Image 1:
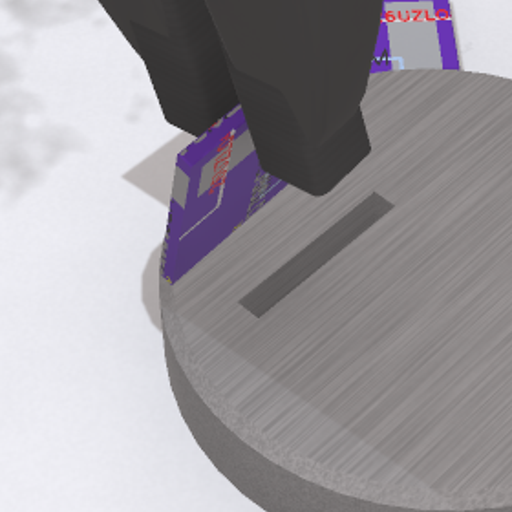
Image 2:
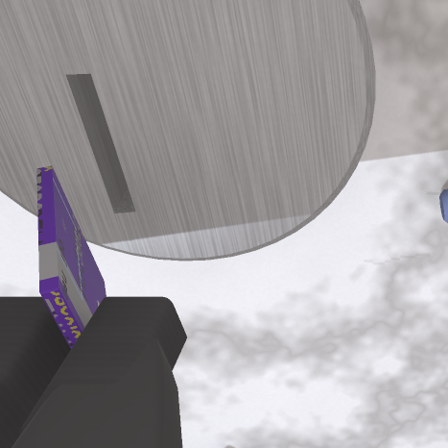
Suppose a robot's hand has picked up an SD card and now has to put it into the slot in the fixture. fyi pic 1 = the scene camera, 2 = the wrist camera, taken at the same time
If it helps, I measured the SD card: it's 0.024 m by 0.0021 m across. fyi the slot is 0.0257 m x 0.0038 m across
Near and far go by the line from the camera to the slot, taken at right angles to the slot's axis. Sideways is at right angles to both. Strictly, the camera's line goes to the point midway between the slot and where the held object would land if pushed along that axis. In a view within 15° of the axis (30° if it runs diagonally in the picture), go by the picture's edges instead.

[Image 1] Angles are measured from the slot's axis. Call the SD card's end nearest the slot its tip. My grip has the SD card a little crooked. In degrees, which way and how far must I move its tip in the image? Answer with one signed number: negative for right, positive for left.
-7°
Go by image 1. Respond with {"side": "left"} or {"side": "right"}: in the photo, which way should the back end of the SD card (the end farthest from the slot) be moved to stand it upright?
{"side": "left"}
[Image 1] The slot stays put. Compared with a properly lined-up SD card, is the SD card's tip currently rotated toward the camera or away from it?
The tip is rotated 15° away from the camera.
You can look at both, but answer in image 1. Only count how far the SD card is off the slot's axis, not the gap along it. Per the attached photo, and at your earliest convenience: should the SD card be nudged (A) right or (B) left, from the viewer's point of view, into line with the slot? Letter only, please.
A
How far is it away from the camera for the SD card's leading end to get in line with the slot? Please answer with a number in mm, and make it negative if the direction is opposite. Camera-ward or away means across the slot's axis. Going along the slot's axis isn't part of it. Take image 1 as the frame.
3.1
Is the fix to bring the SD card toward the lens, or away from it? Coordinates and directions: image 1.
Away from the lens, 3.1 mm.
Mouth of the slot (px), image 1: [318, 252]
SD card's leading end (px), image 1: [236, 219]
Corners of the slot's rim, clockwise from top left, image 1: [237, 302], [374, 191], [395, 206], [258, 318]
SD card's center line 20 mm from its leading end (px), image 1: [252, 144]
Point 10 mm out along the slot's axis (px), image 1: [318, 202]
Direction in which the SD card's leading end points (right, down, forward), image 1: [-0.18, 0.50, 0.85]
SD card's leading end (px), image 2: [73, 228]
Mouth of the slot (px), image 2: [103, 148]
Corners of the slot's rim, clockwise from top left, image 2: [65, 74], [90, 73], [136, 211], [114, 213]
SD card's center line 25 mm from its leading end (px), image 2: [81, 323]
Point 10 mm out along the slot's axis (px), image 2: [87, 172]
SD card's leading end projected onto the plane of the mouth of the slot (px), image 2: [90, 199]
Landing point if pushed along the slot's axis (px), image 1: [238, 273]
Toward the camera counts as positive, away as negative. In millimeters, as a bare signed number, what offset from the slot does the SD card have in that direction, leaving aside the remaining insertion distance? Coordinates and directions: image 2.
-10.5
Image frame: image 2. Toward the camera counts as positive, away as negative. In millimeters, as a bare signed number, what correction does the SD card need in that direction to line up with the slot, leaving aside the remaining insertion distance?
10.5
